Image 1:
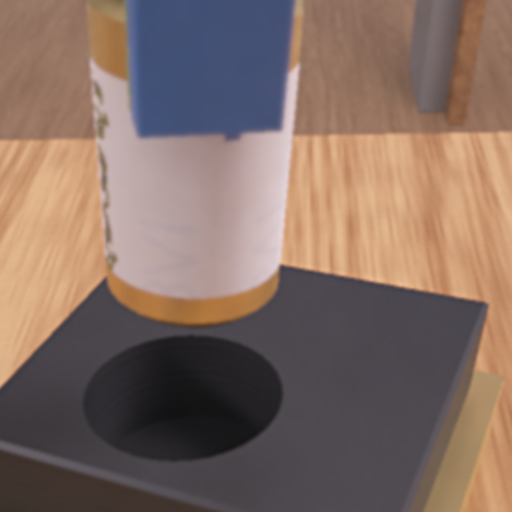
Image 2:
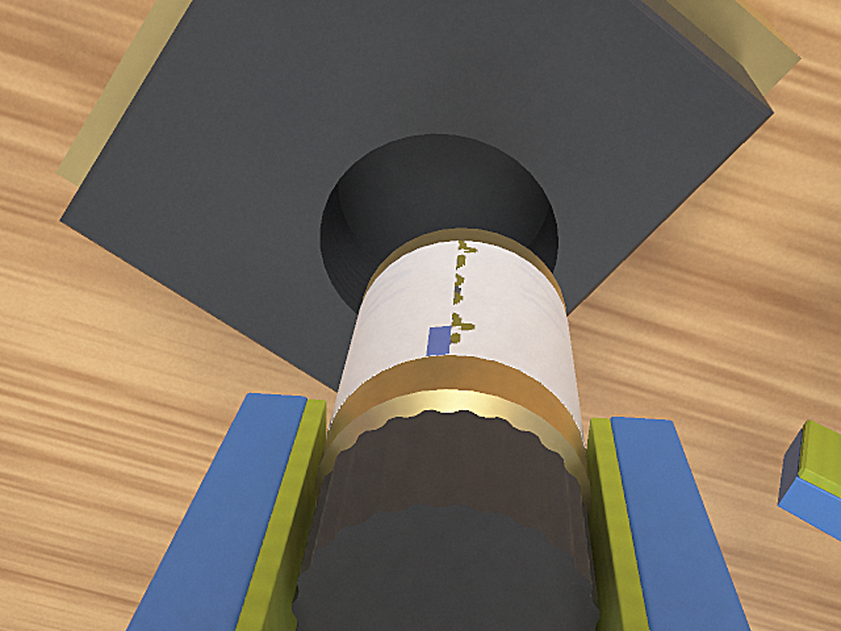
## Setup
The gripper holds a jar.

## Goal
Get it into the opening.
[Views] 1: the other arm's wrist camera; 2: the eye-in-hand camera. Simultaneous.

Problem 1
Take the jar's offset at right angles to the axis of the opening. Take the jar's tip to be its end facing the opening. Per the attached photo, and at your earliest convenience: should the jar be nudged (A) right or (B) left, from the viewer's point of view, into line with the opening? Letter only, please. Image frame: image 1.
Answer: B

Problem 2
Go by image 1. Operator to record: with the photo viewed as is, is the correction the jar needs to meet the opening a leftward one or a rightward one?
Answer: Leftward

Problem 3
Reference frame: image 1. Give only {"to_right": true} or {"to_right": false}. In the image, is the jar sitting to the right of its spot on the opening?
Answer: {"to_right": true}

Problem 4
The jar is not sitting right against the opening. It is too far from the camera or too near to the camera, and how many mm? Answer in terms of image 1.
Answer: Too near to the camera, by 3.7 mm.

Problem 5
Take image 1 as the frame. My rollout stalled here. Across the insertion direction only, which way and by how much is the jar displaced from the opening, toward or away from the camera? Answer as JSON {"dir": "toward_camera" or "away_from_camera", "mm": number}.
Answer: {"dir": "toward_camera", "mm": 3.7}

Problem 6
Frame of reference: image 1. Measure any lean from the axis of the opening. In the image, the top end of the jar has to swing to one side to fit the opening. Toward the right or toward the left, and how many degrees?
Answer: Toward the left, 4°
